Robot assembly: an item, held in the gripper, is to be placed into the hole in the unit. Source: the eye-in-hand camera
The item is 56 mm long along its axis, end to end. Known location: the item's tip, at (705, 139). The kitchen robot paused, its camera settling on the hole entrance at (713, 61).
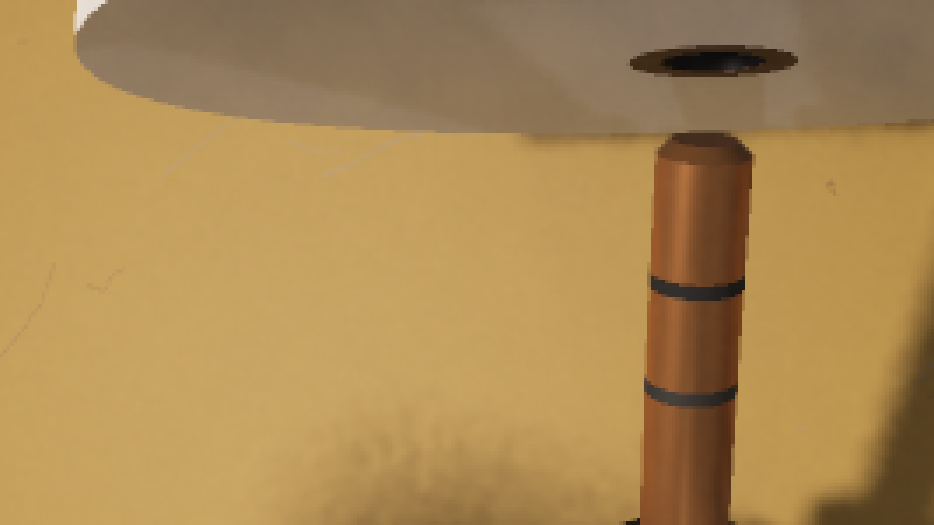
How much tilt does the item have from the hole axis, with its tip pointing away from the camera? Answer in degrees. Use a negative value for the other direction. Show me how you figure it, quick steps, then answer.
If it were straight, the item would be seen about 82° from end-on
It's seen about 103° from end-on
Its tail end leans 103 - 82 = 21° further from the camera, so its tip points nearer to the camera
=> -21

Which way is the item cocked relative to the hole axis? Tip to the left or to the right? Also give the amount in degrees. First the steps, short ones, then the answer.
Tip at (705, 139)
20 mm back along its center line: (689, 424)
If it were straight, that would be at (711, 448)
The difference has a component of 22.2 px to the left
At about 14.98 px/mm, that's 22.2 / 14.98 = 1.5 mm
Its tail end leans asin(1.5 / 20) = 4° that way, so its tip points to the right
=> 4° right

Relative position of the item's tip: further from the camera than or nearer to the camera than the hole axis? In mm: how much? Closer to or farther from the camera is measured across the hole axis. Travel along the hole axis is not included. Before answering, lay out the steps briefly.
Tip at (705, 139), hole at (713, 61)
Gap along the axis ≈ 5.2 mm
Pushed straight in, it lands at (705, 59)
Its miss has a component of 2.1 px nearer to the camera
Scale that way ≈ 2.81 px/mm
Offset = 2.1 / 2.81 = 0.7 mm
=> 0.7 mm nearer

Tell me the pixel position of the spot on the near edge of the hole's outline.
(713, 51)

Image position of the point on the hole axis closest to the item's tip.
(713, 140)
